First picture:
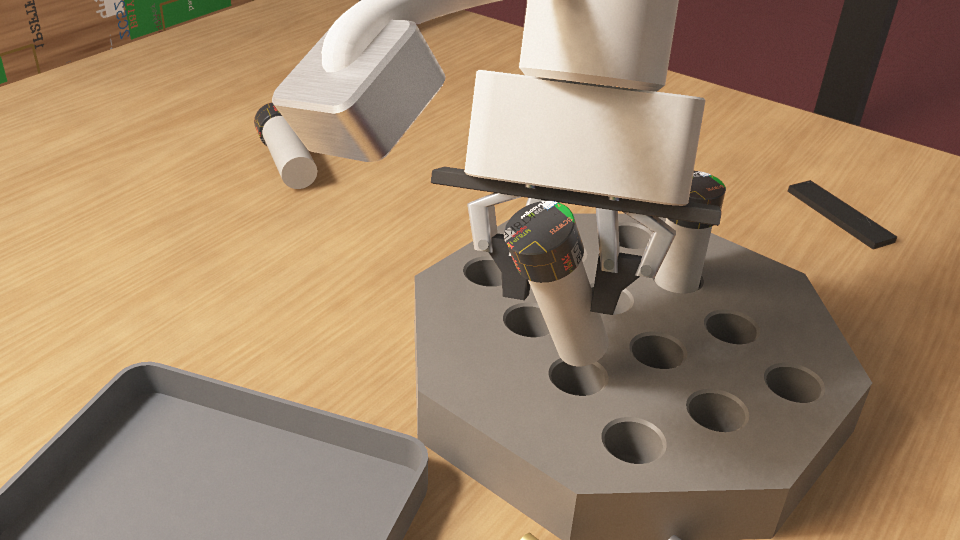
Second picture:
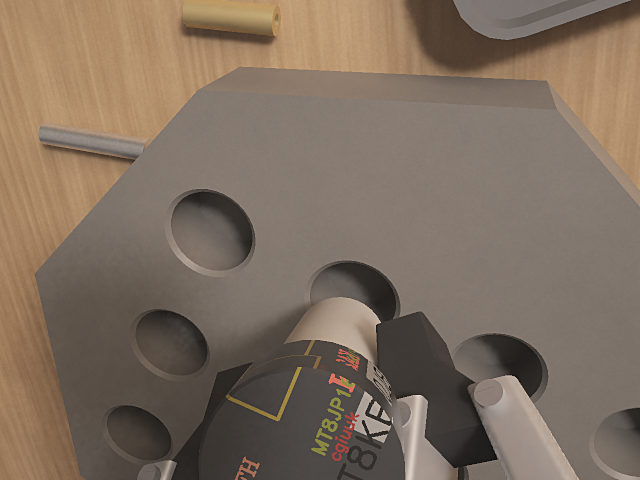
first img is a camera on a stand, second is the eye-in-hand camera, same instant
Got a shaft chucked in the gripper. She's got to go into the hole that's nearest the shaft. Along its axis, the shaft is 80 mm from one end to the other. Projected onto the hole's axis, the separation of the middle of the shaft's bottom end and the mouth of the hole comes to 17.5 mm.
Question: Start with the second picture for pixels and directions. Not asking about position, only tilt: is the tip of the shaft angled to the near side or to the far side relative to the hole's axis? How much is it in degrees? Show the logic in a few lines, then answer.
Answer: If it were straight, the shaft would be seen about 37° from end-on
It's seen about 13° from end-on
Its back end leans 37 - 13 = 24° to the near side, so its tip points to the far side
So: far side, 24°
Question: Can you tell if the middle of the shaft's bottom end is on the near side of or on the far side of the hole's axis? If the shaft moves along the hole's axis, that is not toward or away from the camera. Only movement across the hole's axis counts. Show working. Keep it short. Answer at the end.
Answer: The second picture: tip at (340, 342), hole at (351, 304)
The first picture: tip at (583, 344), hole at (578, 375)
Let g be the gap along the axis, d the offset away from the second picture's camera, and s the offset to the right in the second picture
s ≈ 0.7 mm
In the second picture it looks 10.3 mm out along the axis: 0.55 g + 0.84 d = 10.3
In the first picture it looks 0.1 mm across the axis (right is positive): 0.73 d - 0.69 s = 0.1
Solving: g = 17.5 mm, d = 0.8 mm
So: far side
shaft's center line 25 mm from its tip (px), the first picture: (570, 311)
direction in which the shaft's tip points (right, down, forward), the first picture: [0.30, 0.64, 0.71]
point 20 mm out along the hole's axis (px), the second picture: (336, 344)
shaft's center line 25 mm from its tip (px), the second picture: (332, 366)
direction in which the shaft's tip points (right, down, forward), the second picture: [0.10, -0.06, 0.99]
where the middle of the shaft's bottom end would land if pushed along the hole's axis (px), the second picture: (353, 307)
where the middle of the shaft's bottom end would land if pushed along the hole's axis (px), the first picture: (578, 373)
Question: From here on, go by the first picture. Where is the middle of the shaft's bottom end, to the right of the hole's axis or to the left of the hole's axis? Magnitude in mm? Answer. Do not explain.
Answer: right, 0.1 mm
